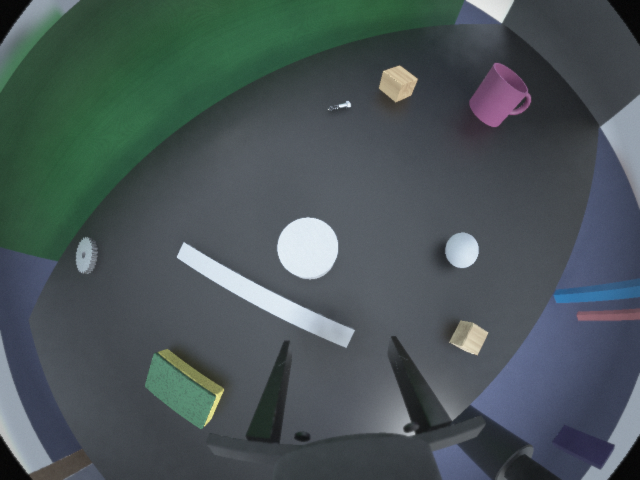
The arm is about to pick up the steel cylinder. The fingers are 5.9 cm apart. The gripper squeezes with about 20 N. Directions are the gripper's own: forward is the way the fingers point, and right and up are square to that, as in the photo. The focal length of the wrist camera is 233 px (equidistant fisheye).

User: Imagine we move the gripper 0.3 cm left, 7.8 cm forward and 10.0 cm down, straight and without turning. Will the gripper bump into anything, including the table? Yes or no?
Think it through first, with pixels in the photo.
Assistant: Path of the gripper's tip: (340, 348) to (330, 372)
Height above the table: 10.9 cm to -0.4 cm
After 12.1 cm, a finger hits the table at (303, 376).
Answer: Yes

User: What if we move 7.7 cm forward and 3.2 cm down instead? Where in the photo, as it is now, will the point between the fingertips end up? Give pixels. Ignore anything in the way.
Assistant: (333, 323)

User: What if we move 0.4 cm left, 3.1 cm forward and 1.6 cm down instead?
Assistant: (331, 339)
